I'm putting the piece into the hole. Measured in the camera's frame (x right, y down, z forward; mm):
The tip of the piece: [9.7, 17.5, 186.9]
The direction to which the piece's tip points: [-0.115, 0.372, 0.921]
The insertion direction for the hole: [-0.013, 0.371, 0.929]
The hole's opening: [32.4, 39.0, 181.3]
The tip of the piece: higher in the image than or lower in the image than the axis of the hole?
higher
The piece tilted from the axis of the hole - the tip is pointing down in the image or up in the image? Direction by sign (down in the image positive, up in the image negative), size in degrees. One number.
0.2
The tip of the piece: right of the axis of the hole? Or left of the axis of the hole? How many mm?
left, 22.8 mm
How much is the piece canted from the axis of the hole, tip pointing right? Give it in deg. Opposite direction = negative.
-5.8
